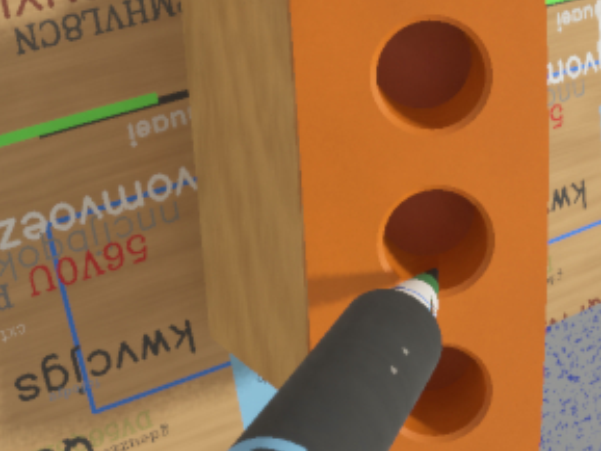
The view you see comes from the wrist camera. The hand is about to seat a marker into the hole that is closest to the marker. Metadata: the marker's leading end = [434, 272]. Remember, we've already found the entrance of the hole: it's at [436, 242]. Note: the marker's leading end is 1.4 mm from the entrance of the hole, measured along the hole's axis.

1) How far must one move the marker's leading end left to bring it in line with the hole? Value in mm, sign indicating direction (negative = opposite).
-1.9
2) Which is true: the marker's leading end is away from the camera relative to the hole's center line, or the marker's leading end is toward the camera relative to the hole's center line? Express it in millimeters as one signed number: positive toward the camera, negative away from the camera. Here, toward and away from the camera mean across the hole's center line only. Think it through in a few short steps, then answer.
Leading end at [434, 272], hole at [436, 242]
Gap along the axis ≈ 1.4 mm
Pushed straight in, it lands at [433, 270]
Its miss has a component of 25.7 px away from the camera
Scale that way ≈ 4.63 px/mm
Offset = 25.7 / 4.63 = 5.6 mm
Answer: -5.6
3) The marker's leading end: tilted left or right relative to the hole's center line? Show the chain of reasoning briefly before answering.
Leading end at [434, 272]
50 mm back along its center line: [363, 377]
If it were straight, that would be at [459, 375]
The difference has a component of 93.7 px left
At about 6.19 px/mm, that's 93.7 / 6.19 = 15.1 mm
Its rear end leans asin(15.1 / 50) = 18° that way, so its leading end points right
Answer: Right
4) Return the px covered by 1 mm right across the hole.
4.9
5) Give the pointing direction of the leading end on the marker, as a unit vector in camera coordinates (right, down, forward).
[0.43, -0.32, 0.85]
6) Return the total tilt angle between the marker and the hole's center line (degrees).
18
